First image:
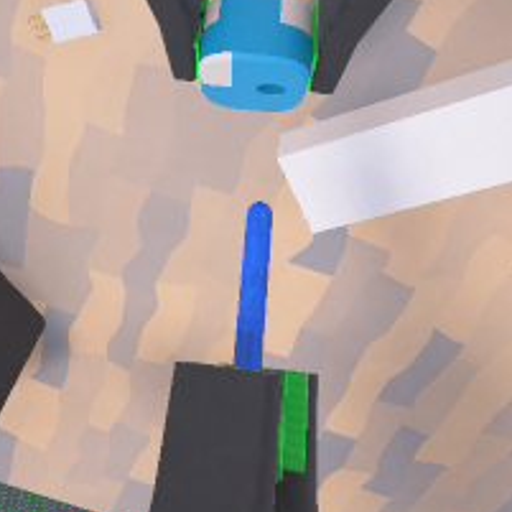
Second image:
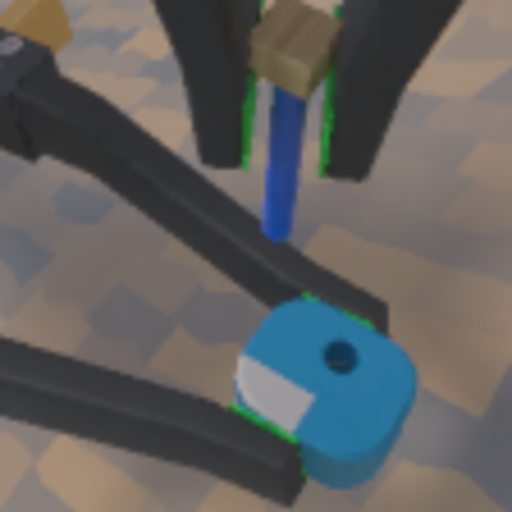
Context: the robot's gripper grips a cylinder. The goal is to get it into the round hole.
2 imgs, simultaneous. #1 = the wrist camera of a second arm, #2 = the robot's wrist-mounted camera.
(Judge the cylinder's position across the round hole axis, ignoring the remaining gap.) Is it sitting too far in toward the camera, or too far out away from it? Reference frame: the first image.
Too far in toward the camera
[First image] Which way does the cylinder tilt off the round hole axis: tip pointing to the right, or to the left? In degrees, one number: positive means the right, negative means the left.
0.0
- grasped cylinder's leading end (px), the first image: [260, 202]
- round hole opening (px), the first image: [271, 90]
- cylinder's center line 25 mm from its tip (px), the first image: [248, 347]
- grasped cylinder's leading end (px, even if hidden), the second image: [277, 233]
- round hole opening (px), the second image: [342, 355]
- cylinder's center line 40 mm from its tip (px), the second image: [293, 67]
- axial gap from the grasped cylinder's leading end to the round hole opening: 29 mm
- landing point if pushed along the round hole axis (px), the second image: [269, 317]
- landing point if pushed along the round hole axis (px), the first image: [272, 62]
